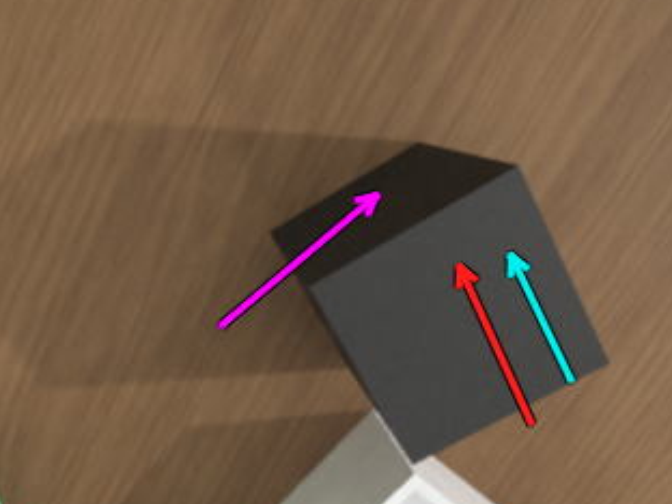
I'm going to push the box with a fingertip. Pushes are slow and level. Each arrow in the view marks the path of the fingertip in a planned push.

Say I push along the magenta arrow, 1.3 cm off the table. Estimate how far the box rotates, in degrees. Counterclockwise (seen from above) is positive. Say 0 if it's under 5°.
-54
